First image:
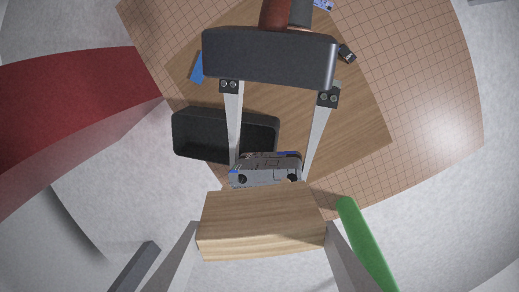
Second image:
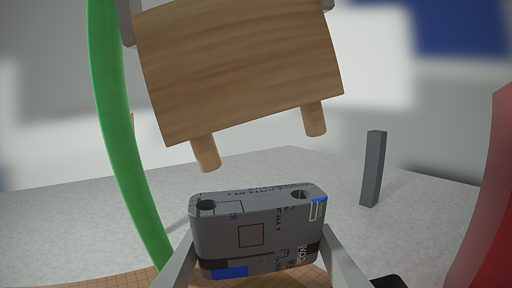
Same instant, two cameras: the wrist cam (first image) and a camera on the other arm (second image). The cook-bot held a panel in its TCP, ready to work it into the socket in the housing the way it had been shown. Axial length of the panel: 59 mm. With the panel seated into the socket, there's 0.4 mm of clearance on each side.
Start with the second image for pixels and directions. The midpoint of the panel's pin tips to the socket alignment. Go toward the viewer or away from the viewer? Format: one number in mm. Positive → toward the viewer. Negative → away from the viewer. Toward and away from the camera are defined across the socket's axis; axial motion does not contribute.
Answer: -5.7
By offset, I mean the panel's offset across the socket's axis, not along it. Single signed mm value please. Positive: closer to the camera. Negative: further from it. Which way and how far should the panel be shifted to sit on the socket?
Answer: -5.7
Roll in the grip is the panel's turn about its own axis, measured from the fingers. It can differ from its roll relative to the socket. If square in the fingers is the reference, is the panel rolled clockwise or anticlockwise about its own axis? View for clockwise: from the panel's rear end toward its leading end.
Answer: anticlockwise
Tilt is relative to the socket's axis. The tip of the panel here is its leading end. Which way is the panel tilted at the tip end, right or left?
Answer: Right
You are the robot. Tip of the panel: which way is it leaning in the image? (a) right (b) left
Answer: a
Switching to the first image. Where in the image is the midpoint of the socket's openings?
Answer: x=266, y=178
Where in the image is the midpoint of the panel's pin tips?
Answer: x=256, y=186
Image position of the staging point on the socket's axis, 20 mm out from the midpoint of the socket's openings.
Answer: x=261, y=191
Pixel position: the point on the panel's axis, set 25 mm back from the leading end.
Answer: x=258, y=207
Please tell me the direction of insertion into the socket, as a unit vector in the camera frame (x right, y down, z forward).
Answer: [0.19, -0.33, 0.92]
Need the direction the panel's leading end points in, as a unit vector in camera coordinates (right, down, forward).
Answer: [-0.07, -0.35, 0.93]
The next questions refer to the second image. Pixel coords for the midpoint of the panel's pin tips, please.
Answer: x=266, y=150
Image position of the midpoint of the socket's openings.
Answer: x=255, y=200
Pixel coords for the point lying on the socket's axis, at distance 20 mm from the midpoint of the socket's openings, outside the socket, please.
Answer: x=255, y=156
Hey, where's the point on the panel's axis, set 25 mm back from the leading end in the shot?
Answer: x=248, y=84
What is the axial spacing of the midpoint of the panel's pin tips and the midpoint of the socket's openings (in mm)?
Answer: 24.3
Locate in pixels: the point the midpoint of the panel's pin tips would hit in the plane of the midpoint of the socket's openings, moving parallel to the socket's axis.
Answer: x=265, y=206
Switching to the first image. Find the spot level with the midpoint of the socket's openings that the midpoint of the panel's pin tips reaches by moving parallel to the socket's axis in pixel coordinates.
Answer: x=261, y=171
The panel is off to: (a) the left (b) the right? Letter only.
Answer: a
